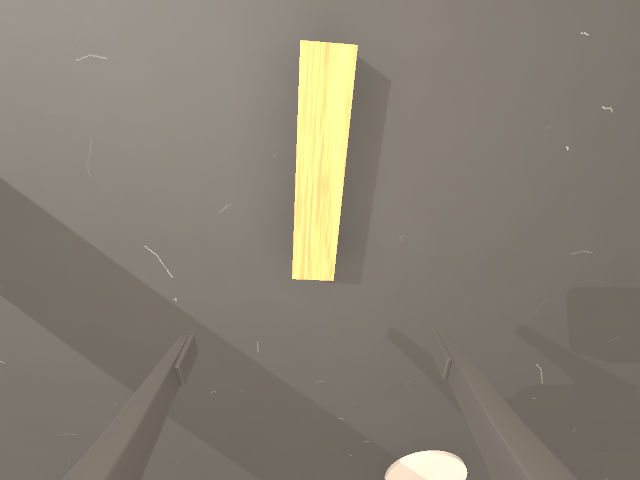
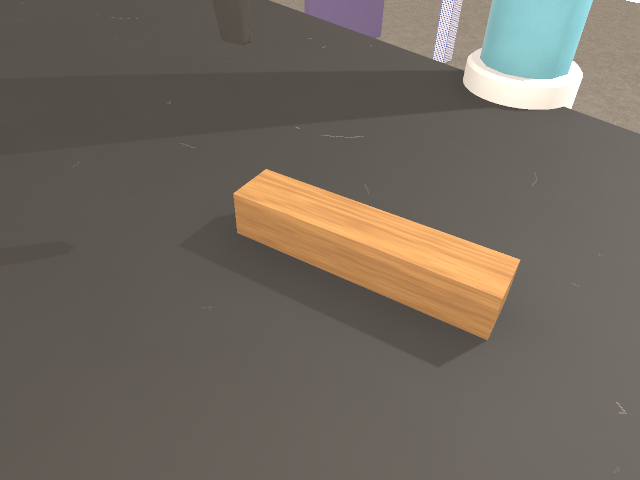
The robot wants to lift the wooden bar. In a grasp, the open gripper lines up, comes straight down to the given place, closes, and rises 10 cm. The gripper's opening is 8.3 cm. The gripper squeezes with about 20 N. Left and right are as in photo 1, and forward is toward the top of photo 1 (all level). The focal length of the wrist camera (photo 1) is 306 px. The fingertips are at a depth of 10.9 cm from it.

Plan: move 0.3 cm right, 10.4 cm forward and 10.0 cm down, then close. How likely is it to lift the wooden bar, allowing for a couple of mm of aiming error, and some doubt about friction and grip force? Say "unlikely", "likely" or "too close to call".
too close to call

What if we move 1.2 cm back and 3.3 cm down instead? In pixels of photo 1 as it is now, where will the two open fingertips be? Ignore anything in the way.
[224, 310] and [401, 306]

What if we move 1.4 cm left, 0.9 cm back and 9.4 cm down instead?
[226, 246] and [355, 244]
